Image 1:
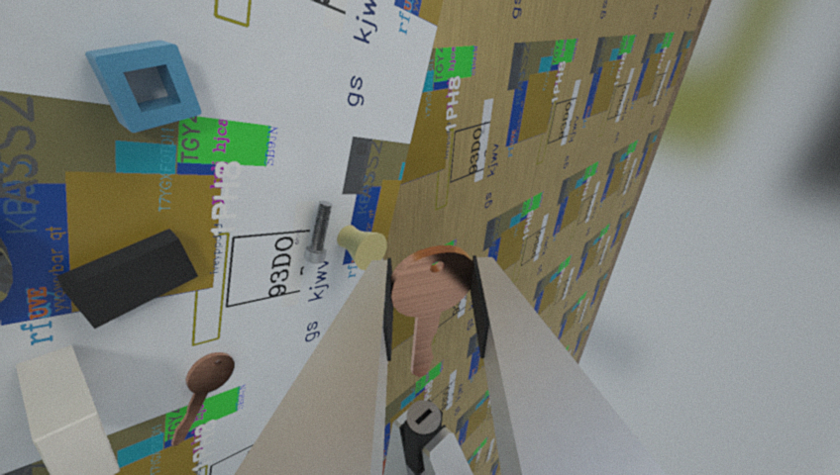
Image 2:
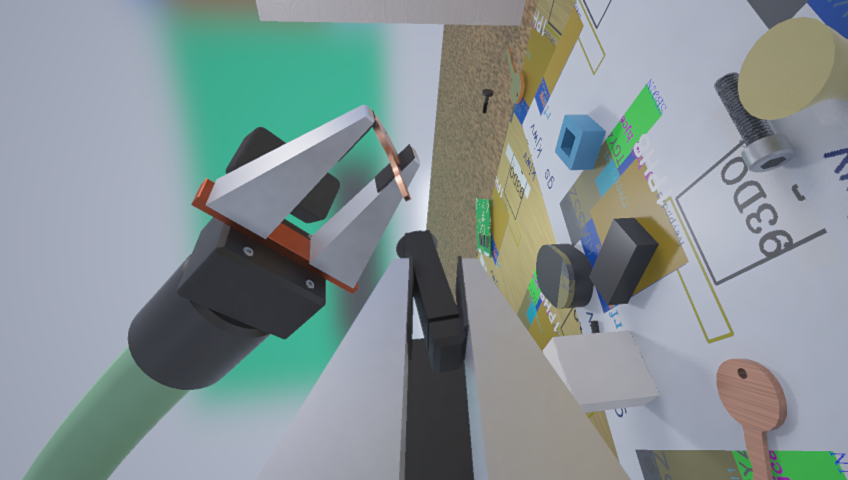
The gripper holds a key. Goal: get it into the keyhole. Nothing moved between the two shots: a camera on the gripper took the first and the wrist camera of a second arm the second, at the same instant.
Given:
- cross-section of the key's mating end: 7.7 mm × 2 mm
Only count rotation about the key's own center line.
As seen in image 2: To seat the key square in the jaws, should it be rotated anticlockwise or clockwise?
anticlockwise

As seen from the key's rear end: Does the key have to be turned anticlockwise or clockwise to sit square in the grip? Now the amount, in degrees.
clockwise, 18°

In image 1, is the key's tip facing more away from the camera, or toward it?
away
